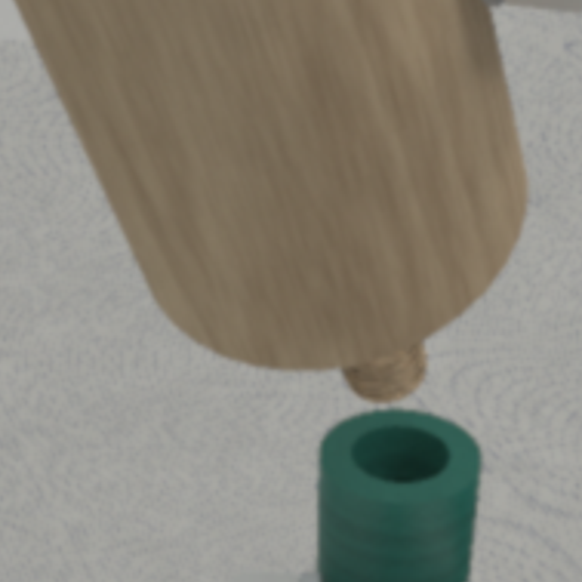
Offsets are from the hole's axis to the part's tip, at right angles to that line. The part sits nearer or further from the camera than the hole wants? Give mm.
Nearer, 3.3 mm.
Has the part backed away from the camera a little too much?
No
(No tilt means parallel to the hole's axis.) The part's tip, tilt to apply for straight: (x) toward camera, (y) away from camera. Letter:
x
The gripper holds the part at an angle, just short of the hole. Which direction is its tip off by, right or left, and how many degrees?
Right, 12 degrees
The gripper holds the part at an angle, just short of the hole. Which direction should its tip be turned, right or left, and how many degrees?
Left, 12 degrees
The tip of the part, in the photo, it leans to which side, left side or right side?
right
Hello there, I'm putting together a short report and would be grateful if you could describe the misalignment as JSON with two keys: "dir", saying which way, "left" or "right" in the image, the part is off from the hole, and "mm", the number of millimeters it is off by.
{"dir": "left", "mm": 1.4}
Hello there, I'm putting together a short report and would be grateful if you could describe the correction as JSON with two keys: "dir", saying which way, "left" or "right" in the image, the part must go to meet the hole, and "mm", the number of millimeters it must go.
{"dir": "right", "mm": 1.4}
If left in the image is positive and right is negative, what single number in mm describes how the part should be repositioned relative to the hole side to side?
-1.4 mm
